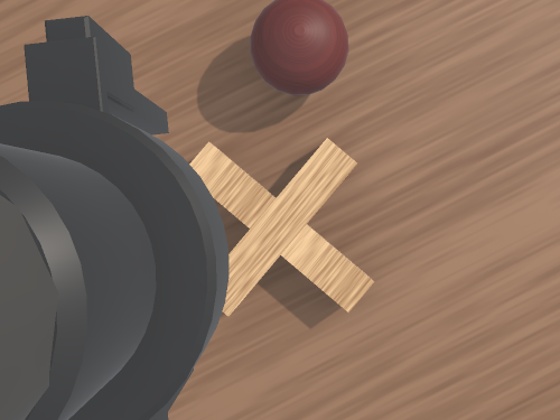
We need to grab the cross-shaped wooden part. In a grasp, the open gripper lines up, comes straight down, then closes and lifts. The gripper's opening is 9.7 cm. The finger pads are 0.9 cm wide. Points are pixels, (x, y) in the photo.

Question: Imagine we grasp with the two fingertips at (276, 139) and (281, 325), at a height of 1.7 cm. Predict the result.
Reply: It's held firmly, and lifts cleanly.
